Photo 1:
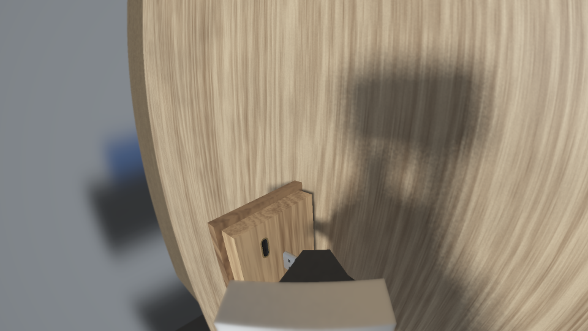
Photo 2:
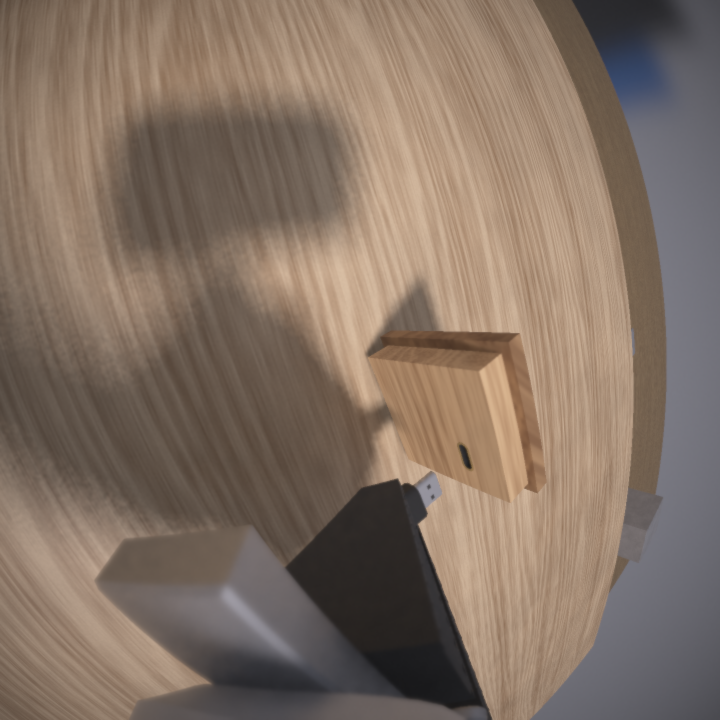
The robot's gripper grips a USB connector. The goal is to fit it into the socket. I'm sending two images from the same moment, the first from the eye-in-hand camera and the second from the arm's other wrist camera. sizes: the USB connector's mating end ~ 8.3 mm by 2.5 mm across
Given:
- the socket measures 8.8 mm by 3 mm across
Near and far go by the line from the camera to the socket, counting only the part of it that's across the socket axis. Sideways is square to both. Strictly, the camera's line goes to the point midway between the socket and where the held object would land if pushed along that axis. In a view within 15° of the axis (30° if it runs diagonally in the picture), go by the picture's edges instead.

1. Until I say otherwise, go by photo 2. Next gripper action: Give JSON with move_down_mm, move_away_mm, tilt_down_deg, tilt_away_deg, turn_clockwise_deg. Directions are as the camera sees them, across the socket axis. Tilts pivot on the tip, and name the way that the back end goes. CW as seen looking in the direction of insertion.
{"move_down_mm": 0.0, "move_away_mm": 0.0, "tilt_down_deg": 0, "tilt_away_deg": 0, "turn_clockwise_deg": 0}

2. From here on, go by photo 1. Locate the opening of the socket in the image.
[265, 248]

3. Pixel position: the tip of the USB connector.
[285, 259]

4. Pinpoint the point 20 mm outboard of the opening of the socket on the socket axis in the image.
[302, 268]

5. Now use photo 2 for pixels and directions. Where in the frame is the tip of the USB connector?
[436, 482]

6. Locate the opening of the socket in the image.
[465, 457]

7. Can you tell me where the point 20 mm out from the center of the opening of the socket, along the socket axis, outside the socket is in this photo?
[412, 502]

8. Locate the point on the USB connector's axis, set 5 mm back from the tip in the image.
[422, 494]

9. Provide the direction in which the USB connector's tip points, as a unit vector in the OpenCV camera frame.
[0.78, -0.46, 0.43]

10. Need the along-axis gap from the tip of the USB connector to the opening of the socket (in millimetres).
11.4 mm

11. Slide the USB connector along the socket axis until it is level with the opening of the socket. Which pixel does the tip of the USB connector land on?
[465, 456]

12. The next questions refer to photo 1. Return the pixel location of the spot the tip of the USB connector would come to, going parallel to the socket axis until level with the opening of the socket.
[265, 248]
